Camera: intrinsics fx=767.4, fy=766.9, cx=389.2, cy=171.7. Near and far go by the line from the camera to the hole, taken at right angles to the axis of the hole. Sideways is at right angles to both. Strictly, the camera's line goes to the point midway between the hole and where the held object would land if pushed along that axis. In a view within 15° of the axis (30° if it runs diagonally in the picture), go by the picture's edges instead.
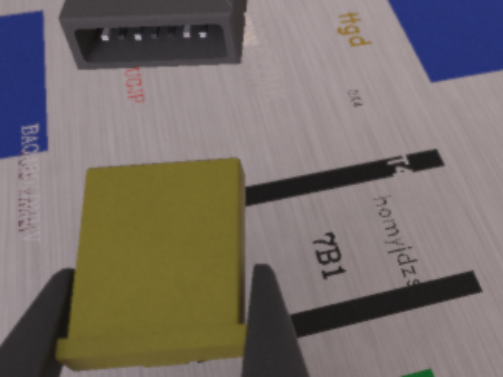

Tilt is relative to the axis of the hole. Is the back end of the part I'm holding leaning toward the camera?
No.
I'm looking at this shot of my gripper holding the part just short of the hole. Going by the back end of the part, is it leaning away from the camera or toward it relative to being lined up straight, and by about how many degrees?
Away from the camera, 13°
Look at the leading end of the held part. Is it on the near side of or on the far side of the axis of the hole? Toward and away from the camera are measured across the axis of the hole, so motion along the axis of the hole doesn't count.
far side
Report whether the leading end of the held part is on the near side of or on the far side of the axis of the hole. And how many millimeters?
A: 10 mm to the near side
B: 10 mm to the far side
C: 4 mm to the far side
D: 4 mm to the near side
C
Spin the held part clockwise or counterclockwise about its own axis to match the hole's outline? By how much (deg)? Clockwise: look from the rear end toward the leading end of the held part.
1° clockwise
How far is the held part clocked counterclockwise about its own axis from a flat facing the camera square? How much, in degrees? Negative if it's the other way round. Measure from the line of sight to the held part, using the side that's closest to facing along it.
15
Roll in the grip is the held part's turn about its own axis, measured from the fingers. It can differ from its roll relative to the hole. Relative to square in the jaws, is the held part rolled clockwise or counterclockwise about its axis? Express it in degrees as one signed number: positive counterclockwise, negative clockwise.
-1
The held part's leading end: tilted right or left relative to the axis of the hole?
left
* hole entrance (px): (152, 43)
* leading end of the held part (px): (167, 170)
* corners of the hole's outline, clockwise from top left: (72, 29), (221, 23), (228, 58), (85, 63)
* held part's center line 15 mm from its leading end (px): (161, 296)
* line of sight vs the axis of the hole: 40°
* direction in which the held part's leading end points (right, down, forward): [-0.09, -0.88, 0.47]
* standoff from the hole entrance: 16 mm
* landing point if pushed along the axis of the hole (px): (184, 76)
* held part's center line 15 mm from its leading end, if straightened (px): (148, 280)
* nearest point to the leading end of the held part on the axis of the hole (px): (130, 138)
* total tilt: 15°
